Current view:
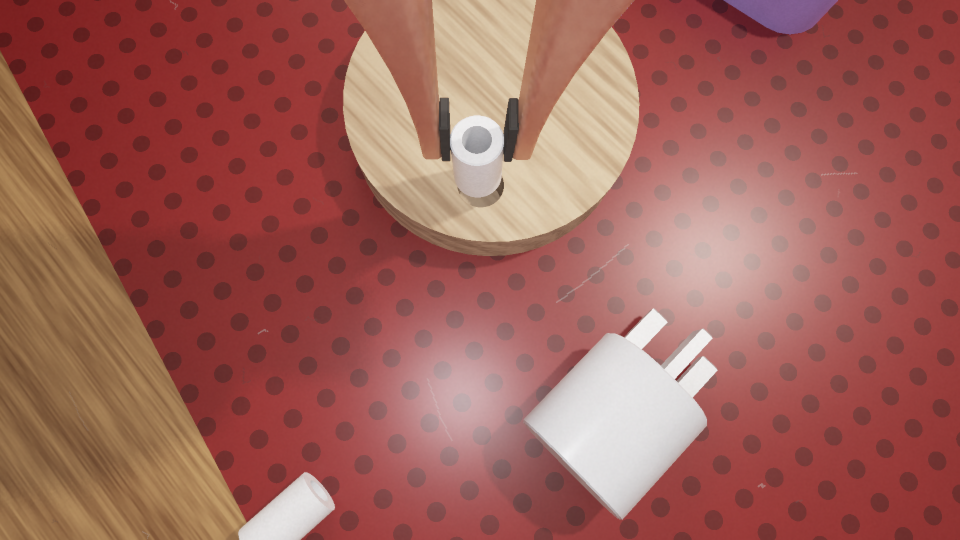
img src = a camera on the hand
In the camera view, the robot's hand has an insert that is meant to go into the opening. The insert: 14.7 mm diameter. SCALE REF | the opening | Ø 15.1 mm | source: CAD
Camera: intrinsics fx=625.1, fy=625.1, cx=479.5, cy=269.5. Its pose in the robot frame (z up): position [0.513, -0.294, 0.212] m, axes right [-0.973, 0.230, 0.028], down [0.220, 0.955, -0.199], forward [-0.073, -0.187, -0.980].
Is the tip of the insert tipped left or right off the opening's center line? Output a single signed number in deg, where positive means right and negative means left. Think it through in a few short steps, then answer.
Tip at (477, 174)
20 mm back along its center line: (477, 147)
If it were straight, that would be at (479, 149)
The difference has a component of 2.6 px left
At about 3.62 px/mm, that's 2.6 / 3.62 = 0.7 mm
Its upper end leans asin(0.7 / 20) = 2° that way, so its tip points right
So: 2

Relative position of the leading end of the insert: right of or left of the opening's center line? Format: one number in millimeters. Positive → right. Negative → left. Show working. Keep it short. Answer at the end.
Tip at (477, 174), opening at (480, 184)
Gap along the axis ≈ 9.3 mm
Pushed straight in, it lands at (477, 184)
Its miss has a component of 3.6 px left
Scale that way ≈ 3.1 px/mm
Offset = 3.6 / 3.1 = 1.2 mm
So: -1.2

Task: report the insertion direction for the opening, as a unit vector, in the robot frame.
[0.00, 0.00, -1.00]

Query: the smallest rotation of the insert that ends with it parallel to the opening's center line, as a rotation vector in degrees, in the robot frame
[-2, -1, 0]

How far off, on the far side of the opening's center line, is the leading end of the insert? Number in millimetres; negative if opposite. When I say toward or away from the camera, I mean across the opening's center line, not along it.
-0.1

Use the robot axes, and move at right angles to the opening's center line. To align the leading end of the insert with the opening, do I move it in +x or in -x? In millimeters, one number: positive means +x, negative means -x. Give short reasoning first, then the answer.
Move right ≈ 1.2 mm, along [-0.95, 0.30, 0.00]
Move away from the camera ≈ 0.1 mm, along [-0.30, -0.95, 0.00]
x: 1.2 × -0.95 + 0.1 × -0.3 = -1.2 mm
So: -1.2

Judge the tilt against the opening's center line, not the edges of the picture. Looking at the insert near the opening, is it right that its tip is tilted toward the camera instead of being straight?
Yes

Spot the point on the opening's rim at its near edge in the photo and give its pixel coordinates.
(478, 207)

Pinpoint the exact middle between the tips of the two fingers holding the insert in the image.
(476, 147)

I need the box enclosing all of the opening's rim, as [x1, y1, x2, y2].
[457, 162, 503, 207]

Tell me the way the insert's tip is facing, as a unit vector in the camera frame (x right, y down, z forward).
[0.01, 0.23, 0.97]

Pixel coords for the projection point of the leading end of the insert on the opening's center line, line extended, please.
(481, 174)
